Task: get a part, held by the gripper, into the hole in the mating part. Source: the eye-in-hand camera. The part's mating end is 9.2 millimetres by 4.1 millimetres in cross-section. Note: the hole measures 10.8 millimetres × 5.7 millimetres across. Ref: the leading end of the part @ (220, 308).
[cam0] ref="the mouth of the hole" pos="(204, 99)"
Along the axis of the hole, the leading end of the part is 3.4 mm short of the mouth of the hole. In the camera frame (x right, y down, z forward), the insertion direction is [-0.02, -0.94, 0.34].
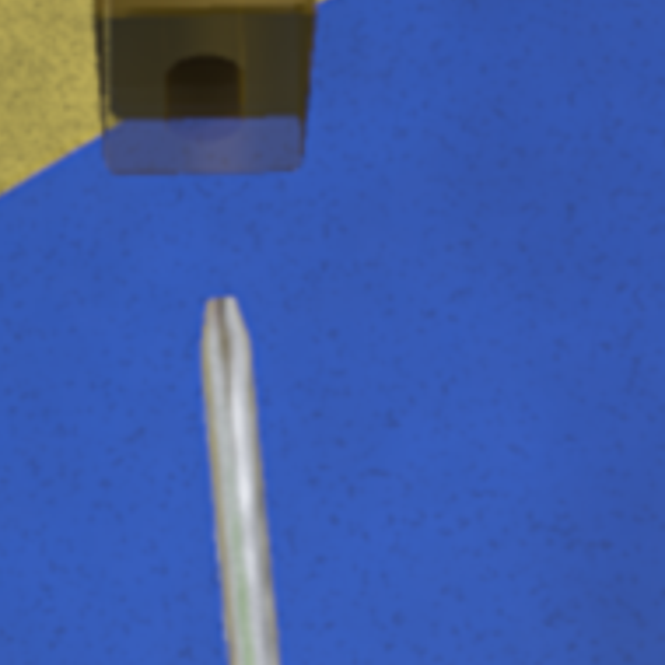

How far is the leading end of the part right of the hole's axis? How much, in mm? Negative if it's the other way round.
0.8
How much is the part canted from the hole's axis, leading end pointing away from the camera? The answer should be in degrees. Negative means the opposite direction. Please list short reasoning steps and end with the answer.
Leading end at (220, 308)
20 mm back along its center line: (242, 540)
If it were straight, that would be at (227, 529)
The difference has a component of 15.1 px away from the camera
At about 4.45 px/mm, that's 15.1 / 4.45 = 3.4 mm
Its rear end leans asin(3.4 / 20) = 10° that way, so its leading end points toward the camera
Answer: -10
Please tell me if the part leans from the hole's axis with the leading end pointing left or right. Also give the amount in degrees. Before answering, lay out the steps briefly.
Leading end at (220, 308)
20 mm back along its center line: (242, 540)
If it were straight, that would be at (227, 529)
The difference has a component of 14.4 px right
At about 12.28 px/mm, that's 14.4 / 12.28 = 1.2 mm
Its rear end leans asin(1.2 / 20) = 3° that way, so its leading end points left
Answer: 3° left
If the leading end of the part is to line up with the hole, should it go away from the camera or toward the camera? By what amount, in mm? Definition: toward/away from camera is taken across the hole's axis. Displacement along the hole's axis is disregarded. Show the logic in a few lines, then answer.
Leading end at (220, 308), hole at (204, 99)
Gap along the axis ≈ 3.4 mm
Pushed straight in, it lands at (219, 273)
Its miss has a component of 172.6 px away from the camera
Scale that way ≈ 6.82 px/mm
Offset = 172.6 / 6.82 = 25.3 mm
Answer: 25.3 mm toward
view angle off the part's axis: 72°
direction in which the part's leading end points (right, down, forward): [-0.08, -0.98, 0.18]
